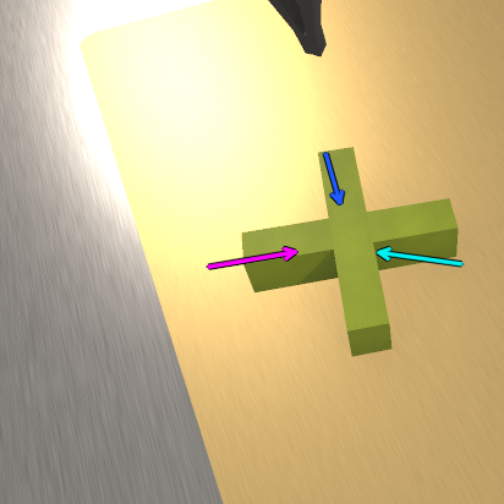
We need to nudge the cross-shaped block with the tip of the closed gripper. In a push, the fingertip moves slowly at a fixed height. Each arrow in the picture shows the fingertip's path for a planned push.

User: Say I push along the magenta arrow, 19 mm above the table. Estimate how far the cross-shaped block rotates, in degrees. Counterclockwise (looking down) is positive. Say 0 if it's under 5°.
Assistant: 0

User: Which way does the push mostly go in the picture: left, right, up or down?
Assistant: right

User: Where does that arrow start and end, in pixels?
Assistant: From (209, 266) to (294, 252)
